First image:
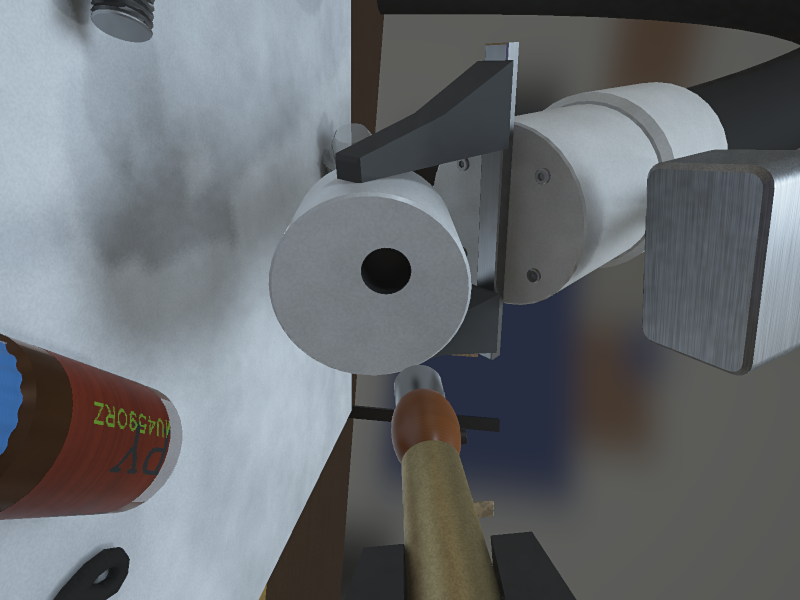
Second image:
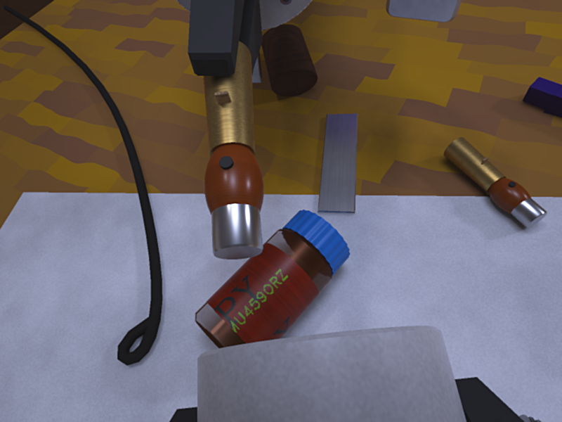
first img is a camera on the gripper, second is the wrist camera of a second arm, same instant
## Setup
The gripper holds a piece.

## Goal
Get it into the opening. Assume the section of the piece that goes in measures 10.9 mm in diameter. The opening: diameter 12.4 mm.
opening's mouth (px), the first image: [386, 271]
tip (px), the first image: [417, 383]
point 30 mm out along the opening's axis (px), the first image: [386, 333]
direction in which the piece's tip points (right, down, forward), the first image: [-0.07, -0.44, 0.89]
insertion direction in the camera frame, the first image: [-0.03, -0.45, 0.89]
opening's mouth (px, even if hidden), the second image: [344, 338]
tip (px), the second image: [238, 253]
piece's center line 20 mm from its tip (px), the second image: [233, 171]
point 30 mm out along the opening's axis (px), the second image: [322, 206]
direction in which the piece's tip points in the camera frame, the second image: [0.10, 0.92, -0.37]
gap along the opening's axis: 19.1 mm
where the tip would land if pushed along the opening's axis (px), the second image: [243, 348]
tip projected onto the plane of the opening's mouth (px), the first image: [413, 340]
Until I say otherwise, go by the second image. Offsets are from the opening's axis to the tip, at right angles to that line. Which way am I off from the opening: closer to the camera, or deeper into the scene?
Closer to the camera.
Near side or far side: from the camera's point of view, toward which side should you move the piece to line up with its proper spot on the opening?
Far side
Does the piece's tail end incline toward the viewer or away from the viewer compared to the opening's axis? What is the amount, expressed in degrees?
2 deg toward
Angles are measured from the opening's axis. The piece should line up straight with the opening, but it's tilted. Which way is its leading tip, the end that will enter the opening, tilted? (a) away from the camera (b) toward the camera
a
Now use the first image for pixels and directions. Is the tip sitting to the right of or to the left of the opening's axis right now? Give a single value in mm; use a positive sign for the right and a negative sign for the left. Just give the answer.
+5.8
